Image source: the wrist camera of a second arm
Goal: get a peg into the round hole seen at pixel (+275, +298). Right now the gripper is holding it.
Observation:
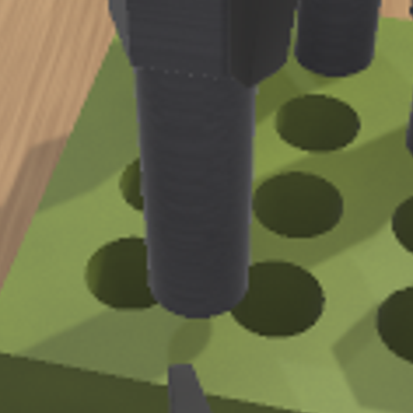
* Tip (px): (198, 278)
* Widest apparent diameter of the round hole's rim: 98 px
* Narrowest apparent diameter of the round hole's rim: 77 px
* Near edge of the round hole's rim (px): (275, 337)
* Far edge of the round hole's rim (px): (275, 260)
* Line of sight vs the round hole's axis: 38°
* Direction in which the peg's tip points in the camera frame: [0.05, 0.65, 0.75]
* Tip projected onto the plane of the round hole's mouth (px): (199, 309)
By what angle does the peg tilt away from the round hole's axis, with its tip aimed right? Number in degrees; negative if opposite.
0
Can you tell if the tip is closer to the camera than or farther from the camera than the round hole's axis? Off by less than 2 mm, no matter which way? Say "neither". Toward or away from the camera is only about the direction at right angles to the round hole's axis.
Closer
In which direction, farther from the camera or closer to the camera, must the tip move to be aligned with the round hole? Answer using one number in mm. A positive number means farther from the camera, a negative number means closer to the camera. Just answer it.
4
